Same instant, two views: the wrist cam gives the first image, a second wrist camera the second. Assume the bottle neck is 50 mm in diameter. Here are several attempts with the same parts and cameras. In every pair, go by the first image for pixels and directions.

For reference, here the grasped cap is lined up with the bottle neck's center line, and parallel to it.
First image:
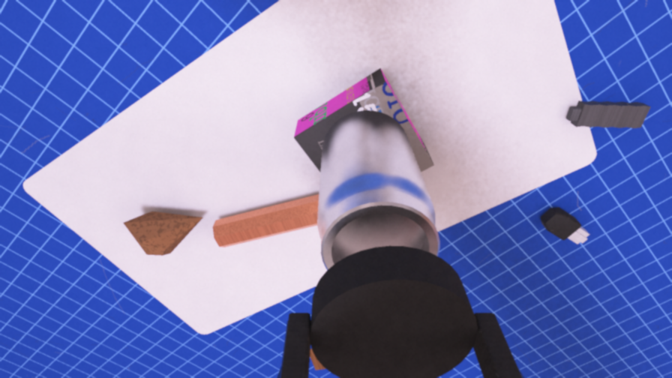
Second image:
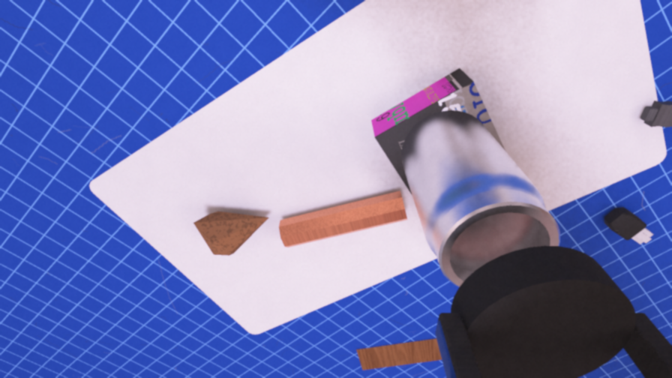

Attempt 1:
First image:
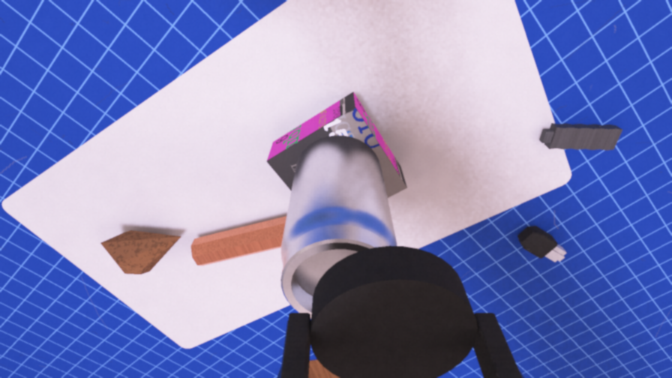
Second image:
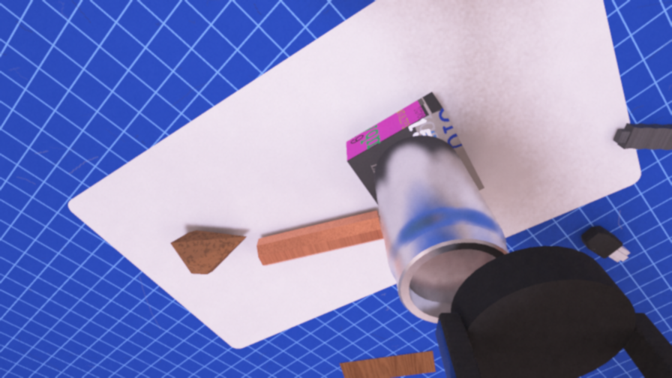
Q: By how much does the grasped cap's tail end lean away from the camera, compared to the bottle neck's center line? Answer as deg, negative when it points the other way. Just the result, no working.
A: 0
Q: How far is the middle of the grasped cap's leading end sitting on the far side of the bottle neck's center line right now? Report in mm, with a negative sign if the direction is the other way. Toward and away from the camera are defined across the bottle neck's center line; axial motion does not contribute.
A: -11.6
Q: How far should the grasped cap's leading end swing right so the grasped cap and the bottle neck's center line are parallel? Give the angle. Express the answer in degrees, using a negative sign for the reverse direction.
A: 0
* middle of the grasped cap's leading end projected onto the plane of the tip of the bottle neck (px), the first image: (381, 263)
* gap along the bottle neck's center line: 20.8 mm
